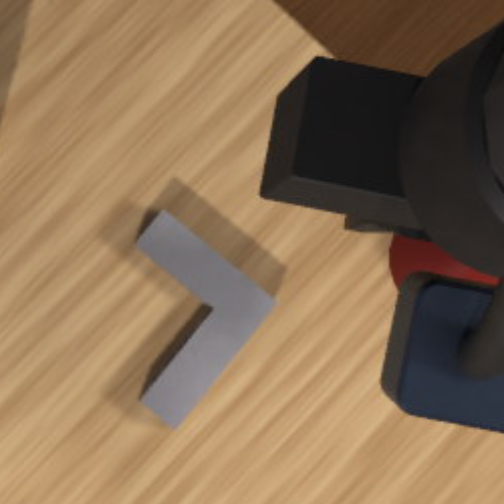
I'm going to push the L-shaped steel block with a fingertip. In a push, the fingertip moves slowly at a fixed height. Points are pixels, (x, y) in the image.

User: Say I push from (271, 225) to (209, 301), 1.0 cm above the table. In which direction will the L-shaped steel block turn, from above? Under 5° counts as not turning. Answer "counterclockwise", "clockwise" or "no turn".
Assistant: no turn
